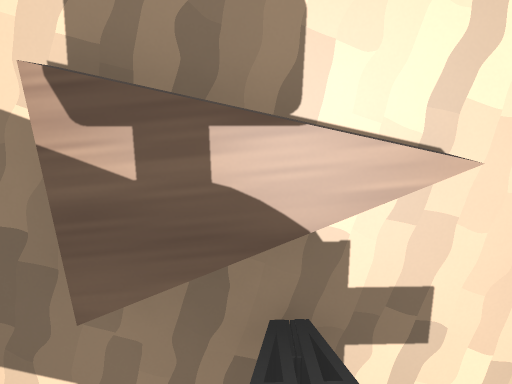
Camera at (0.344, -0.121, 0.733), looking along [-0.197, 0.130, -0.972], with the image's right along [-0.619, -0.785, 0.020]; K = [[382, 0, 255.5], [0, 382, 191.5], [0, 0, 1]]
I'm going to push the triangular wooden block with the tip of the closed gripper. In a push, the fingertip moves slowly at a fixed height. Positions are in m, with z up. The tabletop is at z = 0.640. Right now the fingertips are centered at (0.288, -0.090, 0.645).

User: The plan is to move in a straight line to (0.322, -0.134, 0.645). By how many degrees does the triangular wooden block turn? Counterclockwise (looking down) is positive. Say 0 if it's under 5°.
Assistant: 29

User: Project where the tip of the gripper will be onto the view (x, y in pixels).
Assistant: (352, 142)

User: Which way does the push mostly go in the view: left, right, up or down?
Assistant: up

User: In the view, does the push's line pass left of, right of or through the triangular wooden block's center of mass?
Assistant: Right of it
